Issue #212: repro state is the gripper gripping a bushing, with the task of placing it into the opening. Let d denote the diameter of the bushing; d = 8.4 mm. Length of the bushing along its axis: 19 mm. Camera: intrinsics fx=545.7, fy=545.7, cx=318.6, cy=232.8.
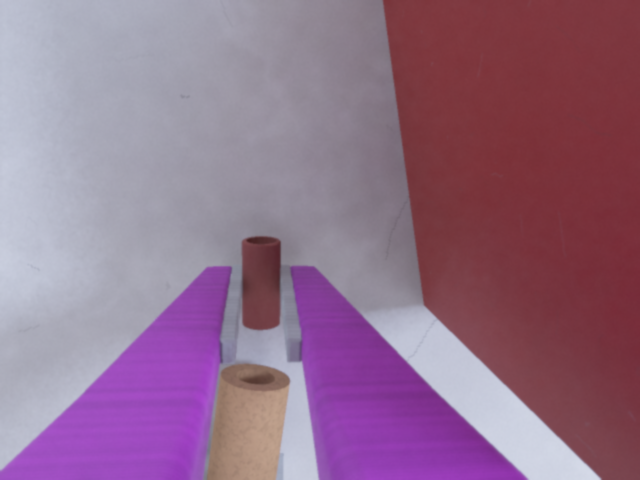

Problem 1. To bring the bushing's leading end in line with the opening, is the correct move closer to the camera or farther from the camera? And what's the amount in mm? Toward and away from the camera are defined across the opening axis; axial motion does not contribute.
0.5 mm closer

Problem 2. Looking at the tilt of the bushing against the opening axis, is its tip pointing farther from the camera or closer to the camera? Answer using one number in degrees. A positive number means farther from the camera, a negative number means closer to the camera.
+7

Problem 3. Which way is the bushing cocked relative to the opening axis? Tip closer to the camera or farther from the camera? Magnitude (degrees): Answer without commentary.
7 degrees farther
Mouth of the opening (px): (255, 376)
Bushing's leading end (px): (261, 322)
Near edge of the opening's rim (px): (254, 384)
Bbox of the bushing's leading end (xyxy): [242, 315, 280, 330]
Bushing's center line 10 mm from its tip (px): (261, 280)
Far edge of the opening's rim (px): (256, 369)
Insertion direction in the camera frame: [-0.15, 0.98, 0.10]
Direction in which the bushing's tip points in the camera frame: [-0.03, 0.97, 0.24]
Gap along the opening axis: 12.4 mm
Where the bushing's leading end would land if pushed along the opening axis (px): (253, 375)
